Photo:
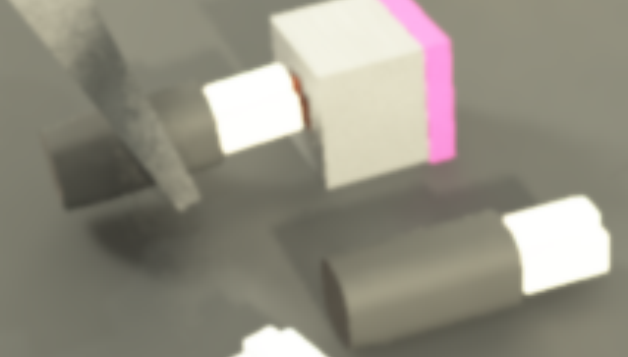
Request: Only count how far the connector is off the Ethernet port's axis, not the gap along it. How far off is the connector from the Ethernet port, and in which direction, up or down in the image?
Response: 1 mm up
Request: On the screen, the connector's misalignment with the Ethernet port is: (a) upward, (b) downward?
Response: (a) upward
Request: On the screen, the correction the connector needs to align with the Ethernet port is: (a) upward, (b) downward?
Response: (b) downward
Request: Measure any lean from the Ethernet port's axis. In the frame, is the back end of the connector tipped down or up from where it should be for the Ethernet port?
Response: down
